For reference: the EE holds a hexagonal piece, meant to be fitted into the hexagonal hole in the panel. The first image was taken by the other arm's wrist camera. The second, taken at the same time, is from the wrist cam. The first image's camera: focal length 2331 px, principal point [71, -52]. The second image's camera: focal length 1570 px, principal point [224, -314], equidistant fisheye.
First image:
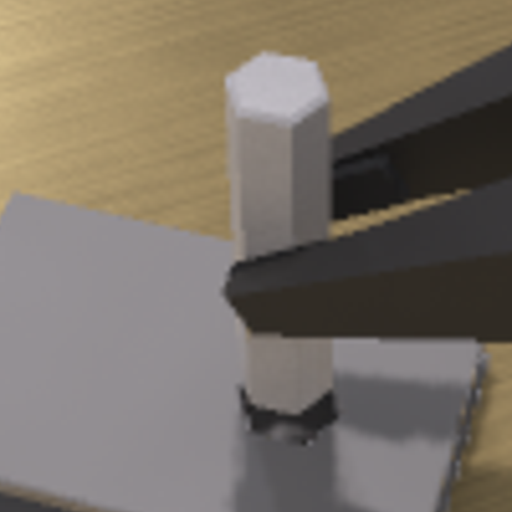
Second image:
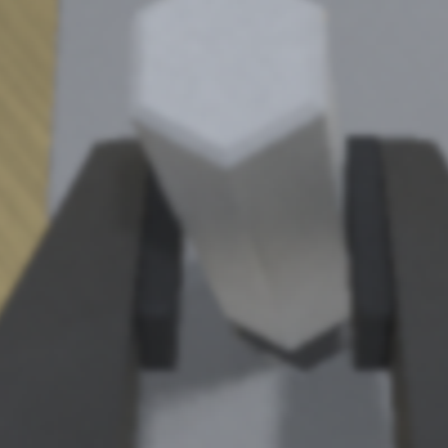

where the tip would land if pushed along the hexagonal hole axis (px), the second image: [291, 293]
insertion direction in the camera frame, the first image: [0.04, 0.77, 0.63]
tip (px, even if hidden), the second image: [290, 282]
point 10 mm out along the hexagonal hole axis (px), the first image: [291, 346]
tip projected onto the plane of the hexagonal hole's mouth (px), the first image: [284, 405]

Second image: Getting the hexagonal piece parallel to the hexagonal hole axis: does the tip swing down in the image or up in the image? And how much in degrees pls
1° up
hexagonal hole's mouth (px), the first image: [290, 400]
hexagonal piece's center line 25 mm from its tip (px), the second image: [266, 197]
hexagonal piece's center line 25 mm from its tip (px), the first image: [281, 244]

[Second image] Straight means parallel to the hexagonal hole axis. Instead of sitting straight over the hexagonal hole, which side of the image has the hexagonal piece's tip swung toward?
Right
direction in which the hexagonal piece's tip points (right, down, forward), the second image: [0.11, 0.58, 0.81]
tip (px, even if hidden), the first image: [285, 380]
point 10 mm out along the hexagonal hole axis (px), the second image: [302, 273]
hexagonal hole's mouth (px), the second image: [304, 298]

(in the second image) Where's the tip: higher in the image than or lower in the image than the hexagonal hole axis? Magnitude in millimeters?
0.4 mm higher

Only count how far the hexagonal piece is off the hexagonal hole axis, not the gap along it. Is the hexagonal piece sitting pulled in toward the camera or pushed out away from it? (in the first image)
Pulled in toward the camera, 0.9 mm.

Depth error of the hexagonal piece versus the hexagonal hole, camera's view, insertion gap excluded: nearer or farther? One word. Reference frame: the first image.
nearer

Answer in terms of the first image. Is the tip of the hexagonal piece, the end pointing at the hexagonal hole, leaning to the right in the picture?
Yes

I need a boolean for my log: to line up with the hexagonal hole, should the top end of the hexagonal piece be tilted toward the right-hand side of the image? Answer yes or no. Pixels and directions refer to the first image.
yes
